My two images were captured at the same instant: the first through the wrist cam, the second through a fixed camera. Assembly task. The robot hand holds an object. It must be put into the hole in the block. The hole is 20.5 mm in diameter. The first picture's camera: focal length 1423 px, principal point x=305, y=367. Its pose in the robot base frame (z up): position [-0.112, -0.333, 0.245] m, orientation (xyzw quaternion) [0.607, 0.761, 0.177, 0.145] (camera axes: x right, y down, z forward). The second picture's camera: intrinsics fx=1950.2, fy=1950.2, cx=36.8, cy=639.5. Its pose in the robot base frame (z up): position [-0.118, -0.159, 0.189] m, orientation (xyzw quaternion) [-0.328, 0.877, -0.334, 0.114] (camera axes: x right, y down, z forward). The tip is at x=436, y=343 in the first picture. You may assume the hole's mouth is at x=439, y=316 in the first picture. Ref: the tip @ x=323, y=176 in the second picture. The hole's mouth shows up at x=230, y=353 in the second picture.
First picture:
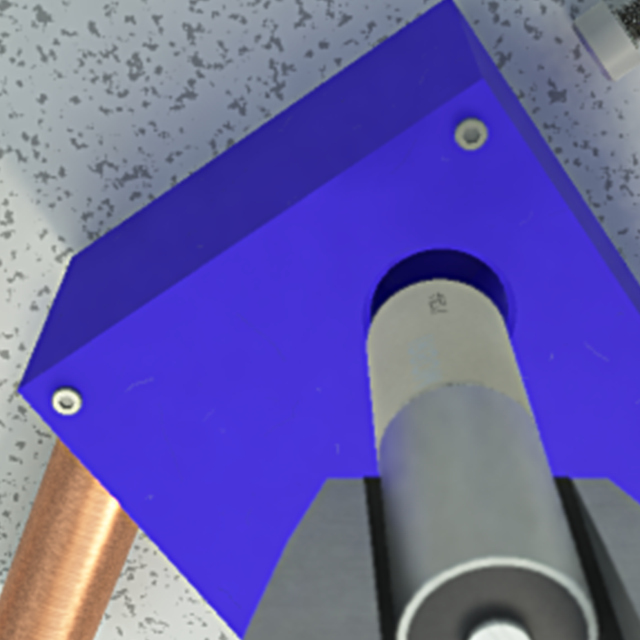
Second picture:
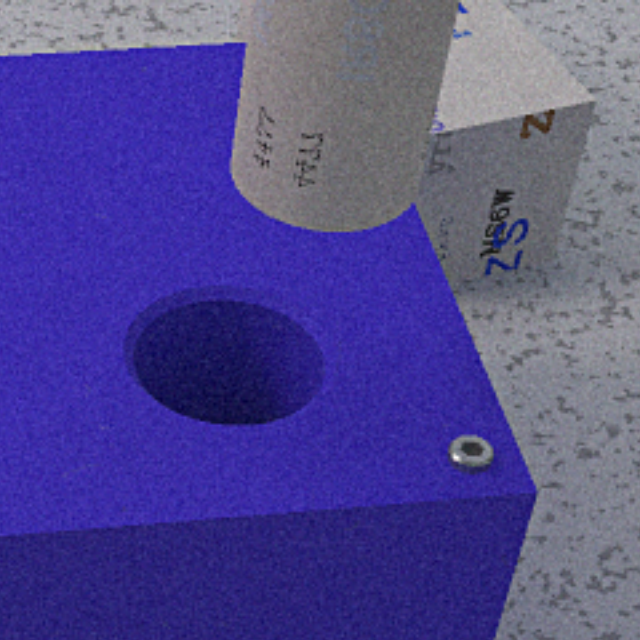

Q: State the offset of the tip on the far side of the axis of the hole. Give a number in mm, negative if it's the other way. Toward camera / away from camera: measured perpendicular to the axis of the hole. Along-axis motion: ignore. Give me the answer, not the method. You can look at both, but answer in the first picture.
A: -6.9
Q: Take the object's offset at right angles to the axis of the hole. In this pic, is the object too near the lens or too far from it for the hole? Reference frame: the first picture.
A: Too near
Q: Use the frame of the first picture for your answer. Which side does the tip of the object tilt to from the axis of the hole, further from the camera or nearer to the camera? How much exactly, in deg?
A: 1° further
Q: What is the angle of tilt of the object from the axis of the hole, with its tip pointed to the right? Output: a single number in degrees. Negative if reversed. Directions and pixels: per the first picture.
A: -1
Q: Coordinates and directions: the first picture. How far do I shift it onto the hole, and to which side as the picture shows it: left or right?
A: 1.1 mm to the right
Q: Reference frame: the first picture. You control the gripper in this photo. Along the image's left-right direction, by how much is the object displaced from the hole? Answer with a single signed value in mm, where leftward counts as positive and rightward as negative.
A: +1.1 mm
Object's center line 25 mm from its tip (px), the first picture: x=454, y=433
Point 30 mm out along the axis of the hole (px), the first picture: x=457, y=412
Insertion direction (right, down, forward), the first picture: [0.01, -0.45, 0.89]
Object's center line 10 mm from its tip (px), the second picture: x=339, y=87
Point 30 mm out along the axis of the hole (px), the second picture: x=259, y=109
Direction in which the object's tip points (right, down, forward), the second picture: [-0.03, 0.65, 0.76]
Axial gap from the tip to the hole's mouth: 23.2 mm
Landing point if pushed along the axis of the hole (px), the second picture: x=295, y=359
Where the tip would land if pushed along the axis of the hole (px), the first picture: x=424, y=275
